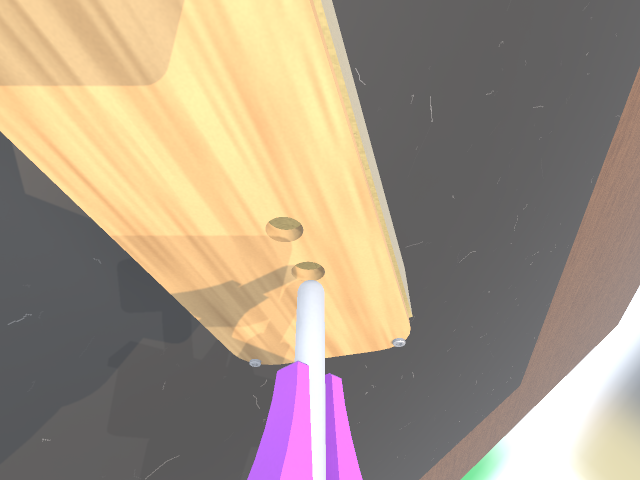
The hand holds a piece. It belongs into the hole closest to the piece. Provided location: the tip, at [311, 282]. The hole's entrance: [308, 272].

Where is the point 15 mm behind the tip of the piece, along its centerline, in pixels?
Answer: [310, 332]
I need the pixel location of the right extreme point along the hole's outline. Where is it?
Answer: [324, 272]
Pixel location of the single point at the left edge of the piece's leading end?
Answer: [305, 282]
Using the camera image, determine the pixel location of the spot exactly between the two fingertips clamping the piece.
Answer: [309, 372]
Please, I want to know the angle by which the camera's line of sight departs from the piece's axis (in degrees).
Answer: 55
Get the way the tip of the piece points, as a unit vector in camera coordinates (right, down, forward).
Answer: [0.00, -0.76, 0.65]
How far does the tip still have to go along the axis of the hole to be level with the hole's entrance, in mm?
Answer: 6.5 mm
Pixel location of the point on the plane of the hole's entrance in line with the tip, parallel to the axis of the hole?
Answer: [311, 263]
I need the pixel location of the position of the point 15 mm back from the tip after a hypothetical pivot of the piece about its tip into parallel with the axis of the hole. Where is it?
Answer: [310, 332]
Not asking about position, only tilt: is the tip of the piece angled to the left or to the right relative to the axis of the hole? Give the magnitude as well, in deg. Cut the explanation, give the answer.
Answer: 0 degrees
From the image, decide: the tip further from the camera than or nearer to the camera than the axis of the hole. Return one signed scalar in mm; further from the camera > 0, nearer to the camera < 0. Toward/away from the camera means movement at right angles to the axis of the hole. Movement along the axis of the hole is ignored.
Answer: -4.1
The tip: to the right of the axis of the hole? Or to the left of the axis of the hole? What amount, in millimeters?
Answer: 0.9 mm right
